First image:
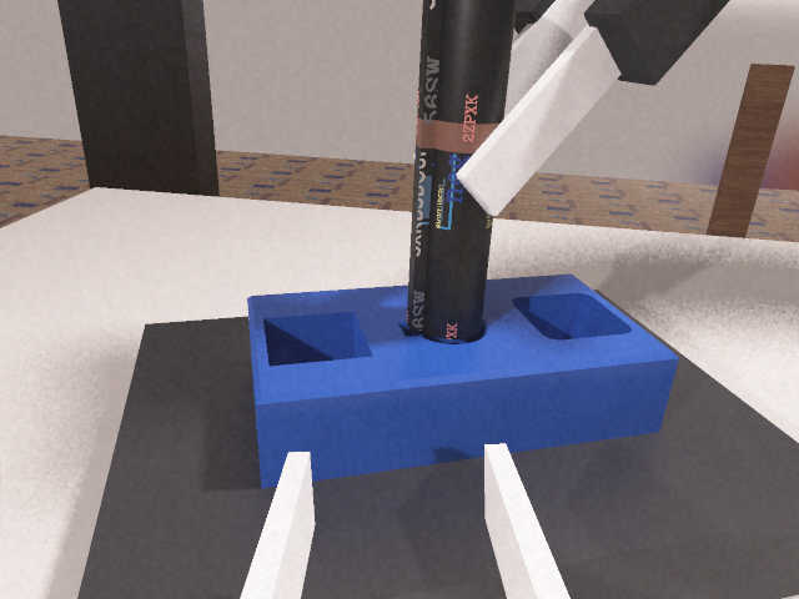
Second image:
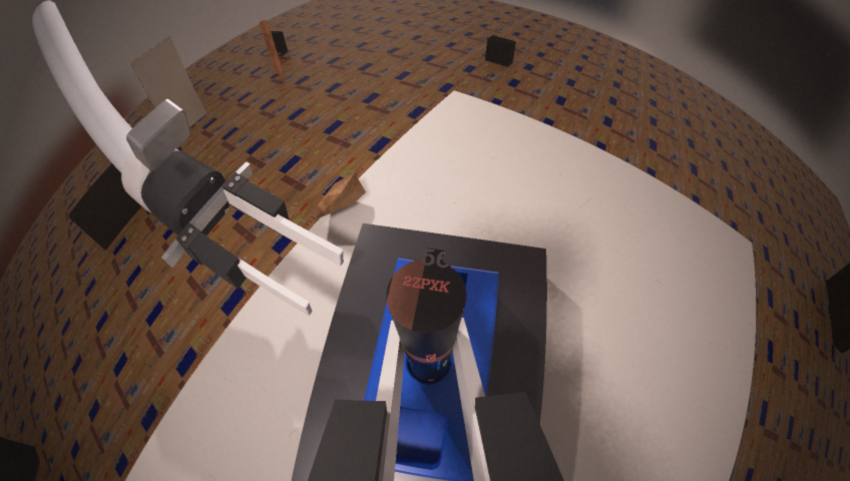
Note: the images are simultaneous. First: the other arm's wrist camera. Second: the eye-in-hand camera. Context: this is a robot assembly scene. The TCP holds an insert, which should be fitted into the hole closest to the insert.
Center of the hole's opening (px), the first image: [449, 325]
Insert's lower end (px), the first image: [449, 323]
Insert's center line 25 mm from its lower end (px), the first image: [454, 260]
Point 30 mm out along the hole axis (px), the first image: [455, 247]
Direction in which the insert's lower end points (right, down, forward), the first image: [-0.04, 0.91, 0.42]
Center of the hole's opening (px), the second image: [428, 362]
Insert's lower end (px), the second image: [429, 362]
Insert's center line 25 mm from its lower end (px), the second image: [428, 354]
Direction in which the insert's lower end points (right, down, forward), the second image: [0.01, 0.53, 0.85]
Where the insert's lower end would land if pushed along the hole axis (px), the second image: [429, 362]
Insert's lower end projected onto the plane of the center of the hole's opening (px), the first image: [449, 324]
